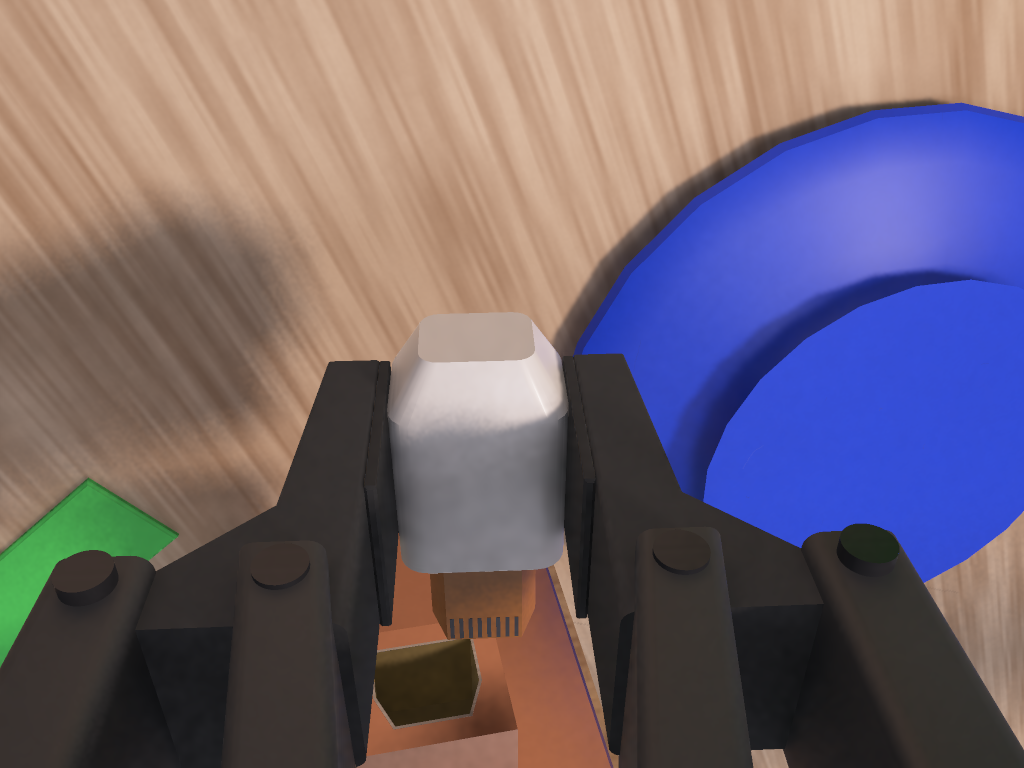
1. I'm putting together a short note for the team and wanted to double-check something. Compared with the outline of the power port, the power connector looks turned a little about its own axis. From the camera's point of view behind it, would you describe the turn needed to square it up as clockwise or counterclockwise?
Counterclockwise

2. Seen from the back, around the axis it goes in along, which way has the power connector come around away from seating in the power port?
Clockwise

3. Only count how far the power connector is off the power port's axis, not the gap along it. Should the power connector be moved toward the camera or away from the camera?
toward the camera

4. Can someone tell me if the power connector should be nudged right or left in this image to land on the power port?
It should be nudged left.

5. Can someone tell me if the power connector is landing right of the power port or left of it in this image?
It's landing right of it.
